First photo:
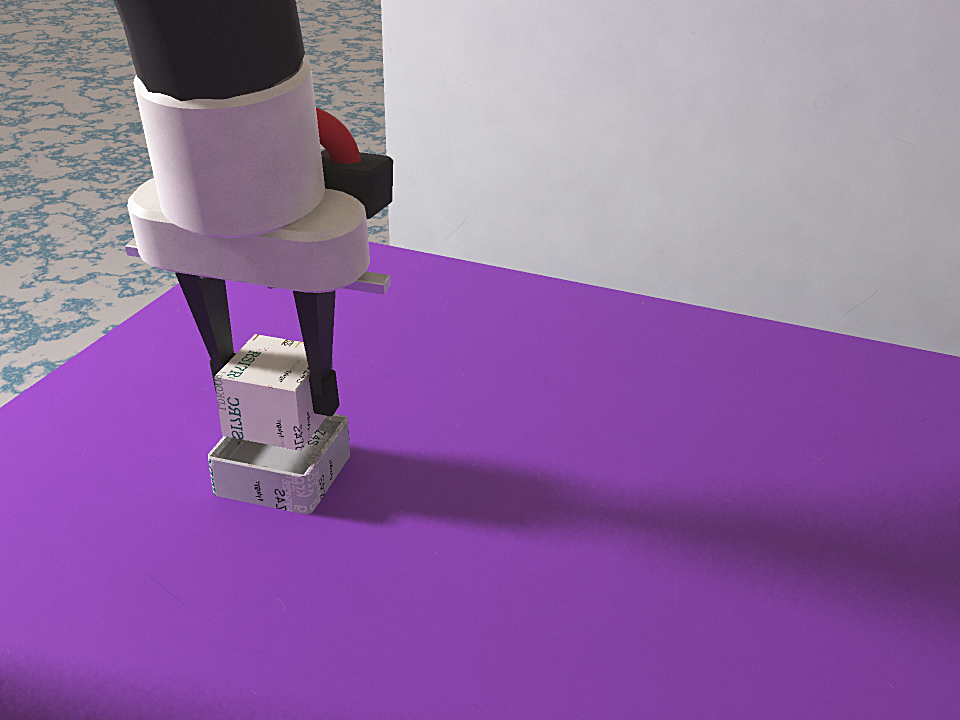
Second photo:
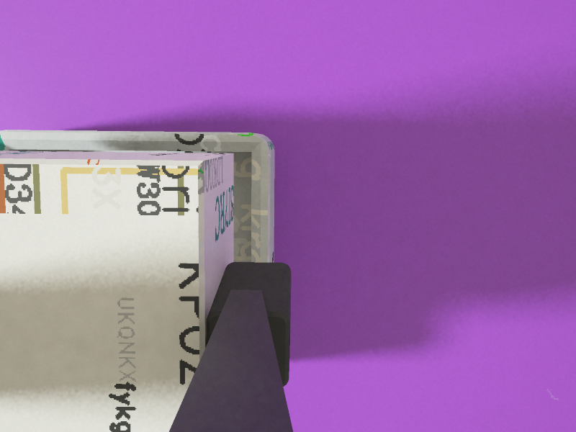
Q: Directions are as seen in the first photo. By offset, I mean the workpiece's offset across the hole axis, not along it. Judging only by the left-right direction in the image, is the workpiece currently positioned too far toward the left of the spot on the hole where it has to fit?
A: No

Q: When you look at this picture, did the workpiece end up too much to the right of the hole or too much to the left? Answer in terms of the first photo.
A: right

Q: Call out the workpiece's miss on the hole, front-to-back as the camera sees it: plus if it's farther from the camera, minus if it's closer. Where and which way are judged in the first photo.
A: +2.2 mm

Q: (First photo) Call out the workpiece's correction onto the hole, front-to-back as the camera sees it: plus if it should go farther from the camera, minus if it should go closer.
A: -2.2 mm

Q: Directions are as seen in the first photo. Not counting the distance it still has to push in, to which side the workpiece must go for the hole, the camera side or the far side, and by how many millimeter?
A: To the camera side, 2.2 mm.
